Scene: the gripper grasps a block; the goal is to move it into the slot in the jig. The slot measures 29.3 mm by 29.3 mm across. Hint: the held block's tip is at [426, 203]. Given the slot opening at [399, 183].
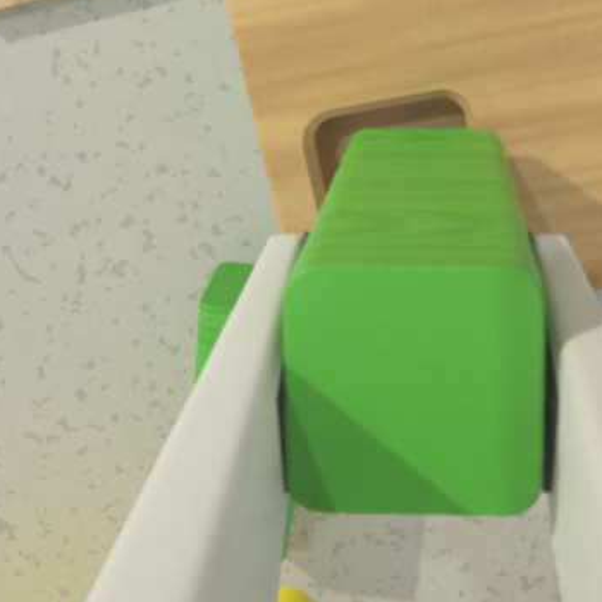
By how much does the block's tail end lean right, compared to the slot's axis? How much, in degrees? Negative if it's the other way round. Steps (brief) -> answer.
Tip at [426, 203]
50 mm back along its center line: [419, 308]
If it were straight, that would be at [425, 339]
The difference has a component of 7.4 px left
At about 7.52 px/mm, that's 7.4 / 7.52 = 1.0 mm
Its tail end leans asin(1.0 / 50) = 1° that way, so its tip points right
Answer: -1
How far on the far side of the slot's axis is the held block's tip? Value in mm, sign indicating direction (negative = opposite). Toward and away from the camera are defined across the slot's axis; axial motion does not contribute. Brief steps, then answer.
Tip at [426, 203], slot at [399, 183]
Gap along the axis ≈ 6.8 mm
Pushed straight in, it lands at [426, 190]
Its miss has a component of 5.9 px away from the camera
Scale that way ≈ 5.0 px/mm
Offset = 5.9 / 5.0 = 1.2 mm
Answer: 1.2
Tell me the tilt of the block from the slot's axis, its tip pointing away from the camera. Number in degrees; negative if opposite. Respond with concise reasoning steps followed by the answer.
Tip at [426, 203]
50 mm back along its center line: [419, 308]
If it were straight, that would be at [425, 339]
The difference has a component of 30.4 px toward the camera
At about 6.97 px/mm, that's 30.4 / 6.97 = 4.4 mm
Its tail end leans asin(4.4 / 50) = 5° that way, so its tip points away from the camera
Answer: 5
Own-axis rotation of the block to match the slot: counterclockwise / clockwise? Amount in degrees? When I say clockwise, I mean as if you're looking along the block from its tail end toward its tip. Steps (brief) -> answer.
Across its tip, its midline runs from [351, 202] to [500, 204]
Matched to the slot, that would run from [353, 216] to [499, 190]
So it's rolled about 11° clockwise
Answer: counterclockwise, 11°
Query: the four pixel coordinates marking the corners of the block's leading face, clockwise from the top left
[351, 129], [501, 130], [500, 276], [352, 274]
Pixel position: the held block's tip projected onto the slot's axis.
[398, 196]
